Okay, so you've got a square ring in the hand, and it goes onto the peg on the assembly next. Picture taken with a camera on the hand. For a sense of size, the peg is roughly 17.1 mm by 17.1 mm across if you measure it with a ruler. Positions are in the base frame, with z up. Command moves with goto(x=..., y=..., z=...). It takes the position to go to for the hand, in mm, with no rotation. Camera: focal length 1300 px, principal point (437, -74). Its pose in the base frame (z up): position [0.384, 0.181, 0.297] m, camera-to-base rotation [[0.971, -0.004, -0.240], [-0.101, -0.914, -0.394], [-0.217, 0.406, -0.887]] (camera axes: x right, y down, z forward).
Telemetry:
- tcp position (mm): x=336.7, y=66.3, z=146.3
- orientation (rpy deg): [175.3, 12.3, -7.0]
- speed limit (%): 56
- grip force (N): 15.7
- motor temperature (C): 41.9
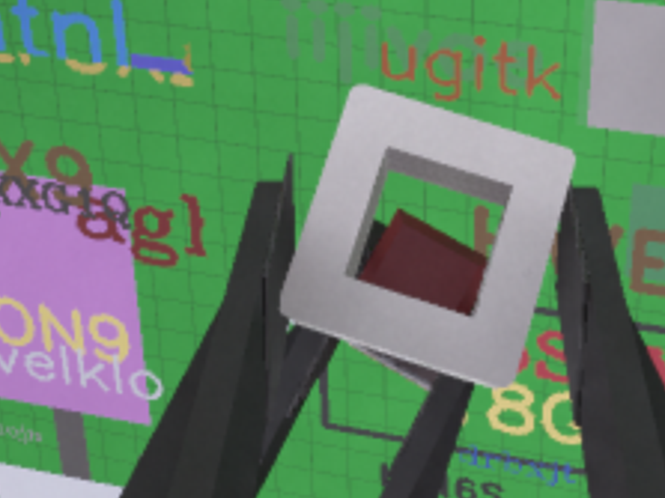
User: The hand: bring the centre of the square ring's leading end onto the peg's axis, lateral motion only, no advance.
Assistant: goto(x=335.9, y=62.7, z=150.1)
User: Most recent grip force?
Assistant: 15.7 N
